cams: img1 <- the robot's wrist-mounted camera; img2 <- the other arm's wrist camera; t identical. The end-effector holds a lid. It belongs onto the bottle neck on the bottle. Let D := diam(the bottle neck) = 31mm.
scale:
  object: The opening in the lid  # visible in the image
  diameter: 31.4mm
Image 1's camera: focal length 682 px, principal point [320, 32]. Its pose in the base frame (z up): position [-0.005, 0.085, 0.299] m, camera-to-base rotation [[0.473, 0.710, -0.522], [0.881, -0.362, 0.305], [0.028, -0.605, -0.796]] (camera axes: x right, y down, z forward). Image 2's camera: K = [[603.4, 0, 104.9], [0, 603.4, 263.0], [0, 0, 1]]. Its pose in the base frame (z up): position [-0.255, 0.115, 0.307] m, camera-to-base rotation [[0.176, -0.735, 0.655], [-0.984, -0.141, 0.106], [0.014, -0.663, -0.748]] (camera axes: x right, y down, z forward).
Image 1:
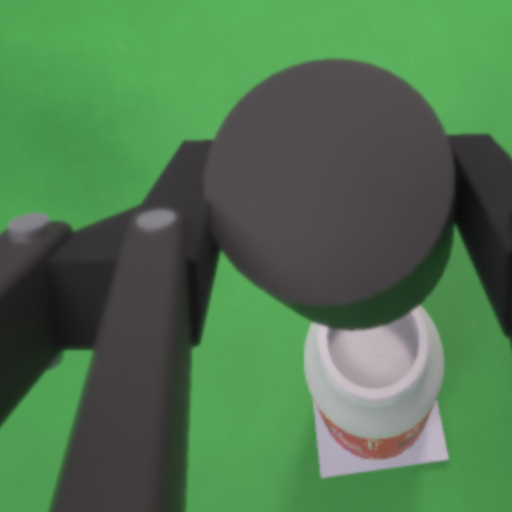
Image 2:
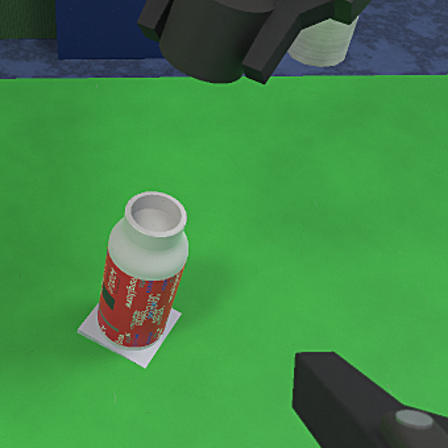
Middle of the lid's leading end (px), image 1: [352, 222]
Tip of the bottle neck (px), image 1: [372, 337]
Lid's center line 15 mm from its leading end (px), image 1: [339, 198]
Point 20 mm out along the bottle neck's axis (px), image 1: [372, 318]
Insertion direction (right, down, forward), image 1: [0.07, 0.59, 0.80]
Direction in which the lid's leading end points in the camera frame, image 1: [0.17, 0.49, 0.86]
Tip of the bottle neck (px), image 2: [156, 212]
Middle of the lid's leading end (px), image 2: [201, 57]
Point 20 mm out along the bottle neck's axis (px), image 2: [163, 183]
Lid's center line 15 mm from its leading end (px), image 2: [216, 20]
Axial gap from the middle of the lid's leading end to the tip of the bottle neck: 87.9 mm
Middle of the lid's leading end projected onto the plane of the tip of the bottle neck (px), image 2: [162, 214]
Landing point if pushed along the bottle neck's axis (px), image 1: [361, 341]
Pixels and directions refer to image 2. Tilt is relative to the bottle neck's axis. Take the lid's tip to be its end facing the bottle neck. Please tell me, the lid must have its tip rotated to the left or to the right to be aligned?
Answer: To the right.
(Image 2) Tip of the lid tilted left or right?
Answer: Left
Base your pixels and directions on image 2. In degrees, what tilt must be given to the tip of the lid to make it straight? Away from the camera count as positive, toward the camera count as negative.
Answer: +4°
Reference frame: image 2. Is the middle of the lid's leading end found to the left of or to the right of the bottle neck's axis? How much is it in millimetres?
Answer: 3.2 mm right
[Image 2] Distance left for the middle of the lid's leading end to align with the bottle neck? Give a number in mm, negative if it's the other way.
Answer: +3.2
